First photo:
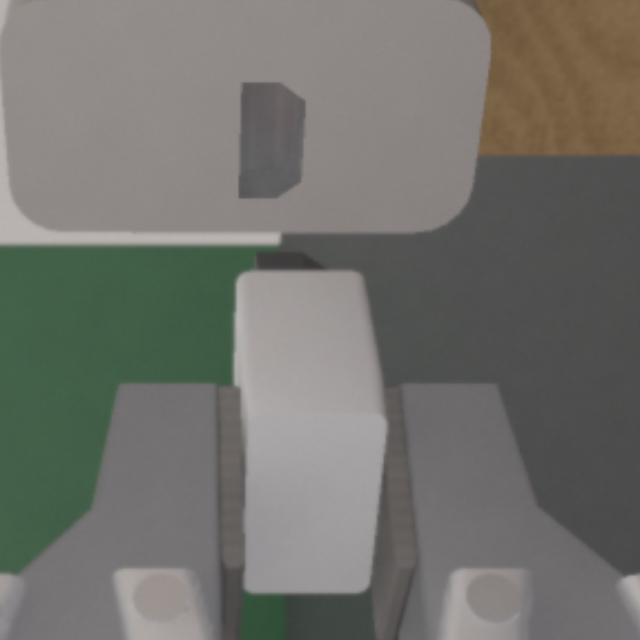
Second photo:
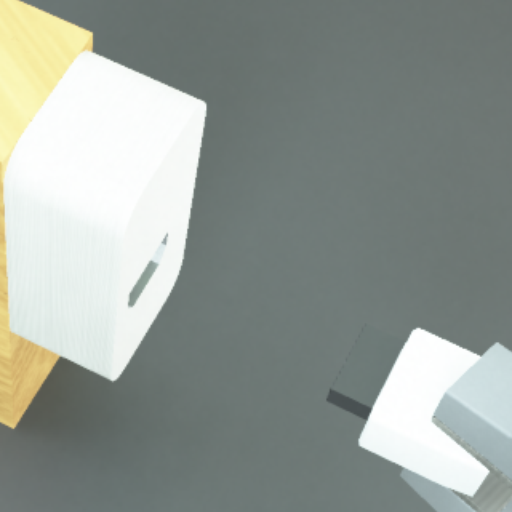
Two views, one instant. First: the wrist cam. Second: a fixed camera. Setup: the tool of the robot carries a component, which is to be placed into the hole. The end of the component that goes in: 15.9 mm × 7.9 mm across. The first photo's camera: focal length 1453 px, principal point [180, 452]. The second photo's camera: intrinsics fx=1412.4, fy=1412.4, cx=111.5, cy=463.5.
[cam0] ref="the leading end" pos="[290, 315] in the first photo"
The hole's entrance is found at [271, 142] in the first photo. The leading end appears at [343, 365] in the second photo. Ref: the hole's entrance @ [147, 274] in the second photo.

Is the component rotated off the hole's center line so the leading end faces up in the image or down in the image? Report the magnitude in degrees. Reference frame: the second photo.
0°

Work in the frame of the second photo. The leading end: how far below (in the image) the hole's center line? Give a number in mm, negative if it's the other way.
0.0

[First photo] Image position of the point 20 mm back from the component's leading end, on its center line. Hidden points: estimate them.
[302, 429]

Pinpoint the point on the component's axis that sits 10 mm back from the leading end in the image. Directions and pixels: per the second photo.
[392, 388]

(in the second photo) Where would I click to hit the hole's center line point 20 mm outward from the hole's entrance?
[241, 317]

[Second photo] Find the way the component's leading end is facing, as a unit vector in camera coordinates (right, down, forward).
[-0.88, -0.44, 0.17]

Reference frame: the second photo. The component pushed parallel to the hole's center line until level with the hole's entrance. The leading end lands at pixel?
[147, 273]

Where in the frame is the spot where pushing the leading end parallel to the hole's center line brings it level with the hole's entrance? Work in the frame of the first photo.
[271, 142]
